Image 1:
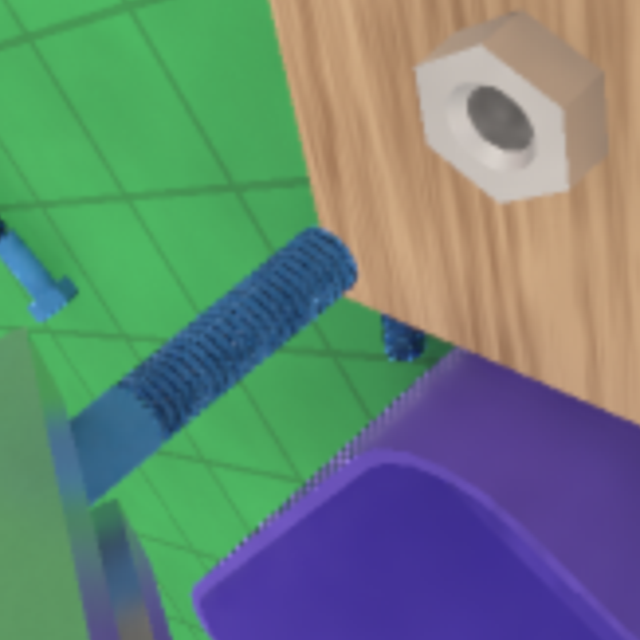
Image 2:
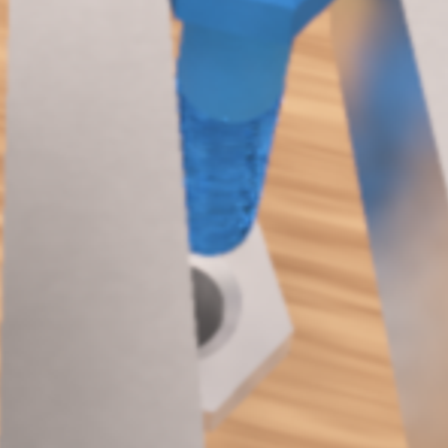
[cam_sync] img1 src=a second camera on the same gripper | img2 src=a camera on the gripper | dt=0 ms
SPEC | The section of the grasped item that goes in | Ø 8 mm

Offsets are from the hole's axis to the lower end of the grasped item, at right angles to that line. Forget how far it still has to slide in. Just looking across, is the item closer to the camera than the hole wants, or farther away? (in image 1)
closer

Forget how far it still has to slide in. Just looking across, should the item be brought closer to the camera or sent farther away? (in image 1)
farther away

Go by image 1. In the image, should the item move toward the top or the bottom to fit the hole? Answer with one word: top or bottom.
bottom

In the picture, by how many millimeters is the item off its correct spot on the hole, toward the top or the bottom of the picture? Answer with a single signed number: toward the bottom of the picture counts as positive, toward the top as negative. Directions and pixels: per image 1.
-1.0 mm

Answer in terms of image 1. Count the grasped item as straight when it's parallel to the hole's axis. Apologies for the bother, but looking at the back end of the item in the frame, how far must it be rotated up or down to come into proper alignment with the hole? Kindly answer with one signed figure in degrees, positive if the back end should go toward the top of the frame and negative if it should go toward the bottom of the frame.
-2°
